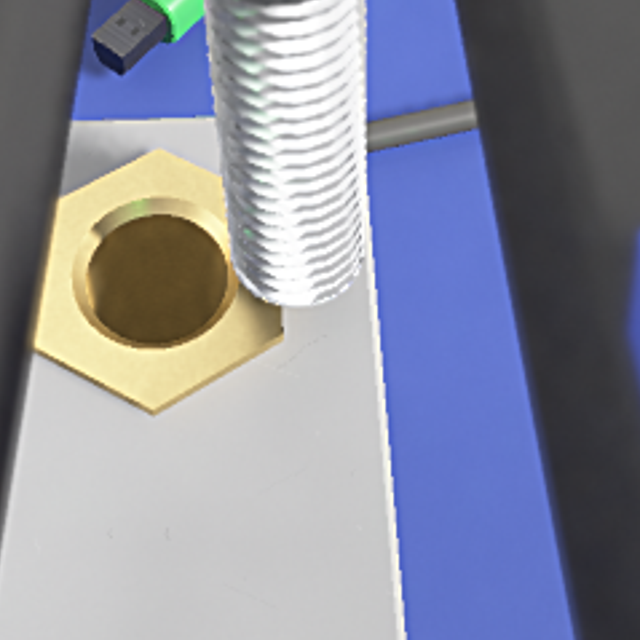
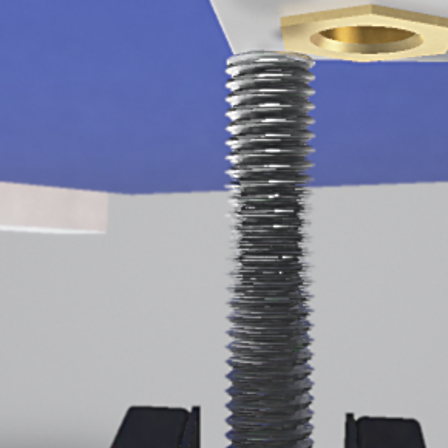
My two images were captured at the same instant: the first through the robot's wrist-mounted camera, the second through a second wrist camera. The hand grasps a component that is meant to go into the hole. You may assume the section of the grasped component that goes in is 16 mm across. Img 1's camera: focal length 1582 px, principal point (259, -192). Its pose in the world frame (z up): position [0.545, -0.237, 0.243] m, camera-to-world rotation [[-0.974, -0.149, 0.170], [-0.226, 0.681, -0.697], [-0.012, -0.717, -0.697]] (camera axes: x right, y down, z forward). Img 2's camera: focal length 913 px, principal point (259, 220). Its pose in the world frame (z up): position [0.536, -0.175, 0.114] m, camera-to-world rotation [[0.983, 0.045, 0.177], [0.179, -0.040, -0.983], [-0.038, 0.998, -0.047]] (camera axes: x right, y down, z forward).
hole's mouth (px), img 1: (156, 270)
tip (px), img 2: (270, 59)
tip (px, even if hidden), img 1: (297, 249)
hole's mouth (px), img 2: (366, 40)
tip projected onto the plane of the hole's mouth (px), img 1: (297, 265)
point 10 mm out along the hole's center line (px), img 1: (150, 225)
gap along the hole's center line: 3.6 mm
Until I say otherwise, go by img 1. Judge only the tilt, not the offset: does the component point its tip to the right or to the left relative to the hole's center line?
right
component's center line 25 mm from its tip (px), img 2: (270, 201)
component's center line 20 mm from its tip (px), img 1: (292, 147)
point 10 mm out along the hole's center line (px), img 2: (364, 97)
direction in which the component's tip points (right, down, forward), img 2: [0.00, -1.00, 0.02]
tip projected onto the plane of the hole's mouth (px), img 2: (271, 38)
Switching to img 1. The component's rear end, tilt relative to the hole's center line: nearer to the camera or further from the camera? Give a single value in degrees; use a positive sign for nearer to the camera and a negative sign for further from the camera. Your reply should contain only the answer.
-2
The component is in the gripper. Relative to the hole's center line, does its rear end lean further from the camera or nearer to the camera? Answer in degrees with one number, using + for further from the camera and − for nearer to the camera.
2
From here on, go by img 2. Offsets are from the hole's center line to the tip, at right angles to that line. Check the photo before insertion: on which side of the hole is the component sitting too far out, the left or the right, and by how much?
The left, 16.7 mm
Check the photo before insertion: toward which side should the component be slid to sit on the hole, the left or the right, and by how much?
The right, 16.7 mm
